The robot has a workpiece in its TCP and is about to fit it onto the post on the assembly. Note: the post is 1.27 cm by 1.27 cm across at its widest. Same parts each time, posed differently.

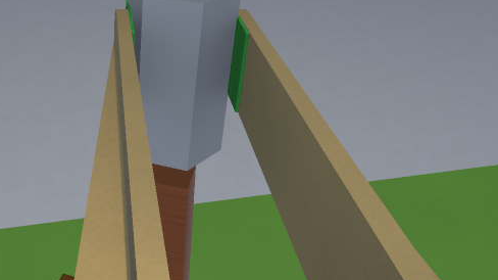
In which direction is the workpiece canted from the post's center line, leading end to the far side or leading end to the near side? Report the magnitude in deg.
Far side, 3°
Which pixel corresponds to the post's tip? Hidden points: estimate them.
[170, 171]

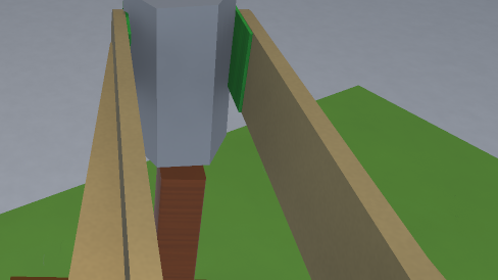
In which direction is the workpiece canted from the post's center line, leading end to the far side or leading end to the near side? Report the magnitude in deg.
Far side, 4°
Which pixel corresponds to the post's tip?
[181, 165]

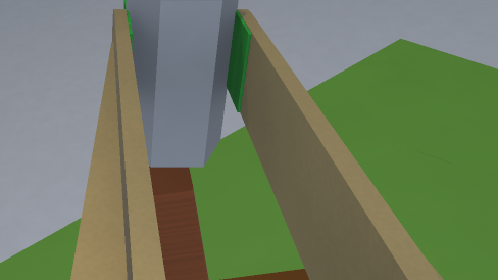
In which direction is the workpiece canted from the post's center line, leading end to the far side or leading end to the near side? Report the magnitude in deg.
0°
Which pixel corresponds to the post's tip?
[168, 178]

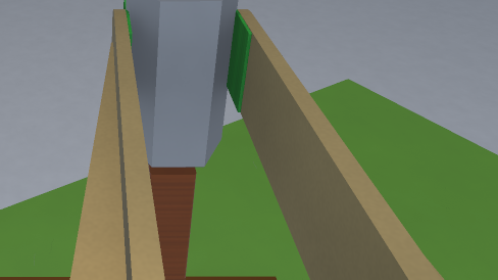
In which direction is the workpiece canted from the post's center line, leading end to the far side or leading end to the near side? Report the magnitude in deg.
0°
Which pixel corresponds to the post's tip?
[170, 160]

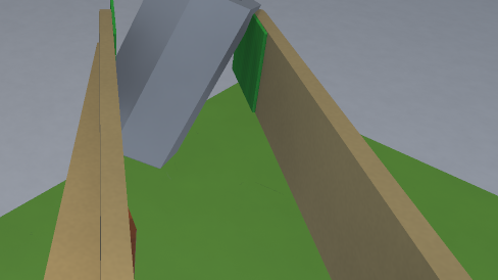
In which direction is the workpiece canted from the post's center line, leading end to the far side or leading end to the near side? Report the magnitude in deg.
Near side, 6°
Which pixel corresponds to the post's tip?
[111, 219]

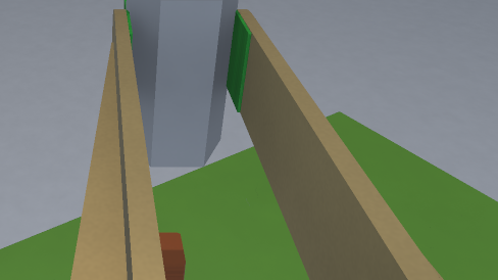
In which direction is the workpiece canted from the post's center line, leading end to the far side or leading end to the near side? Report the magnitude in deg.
0°
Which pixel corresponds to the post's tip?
[162, 247]

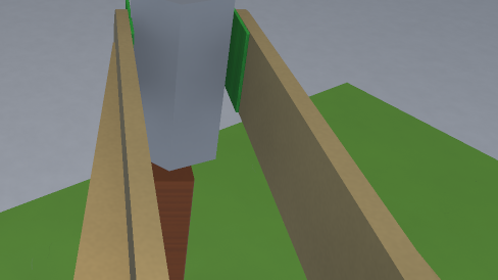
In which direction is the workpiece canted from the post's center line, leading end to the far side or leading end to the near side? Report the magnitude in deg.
Far side, 1°
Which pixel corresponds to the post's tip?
[168, 166]

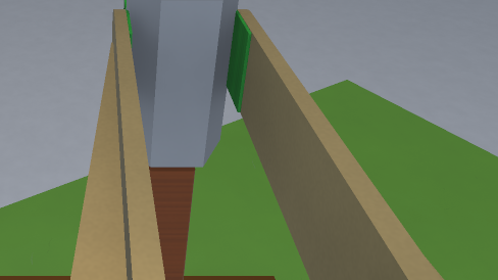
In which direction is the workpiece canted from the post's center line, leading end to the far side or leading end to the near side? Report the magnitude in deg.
0°
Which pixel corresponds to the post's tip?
[169, 156]
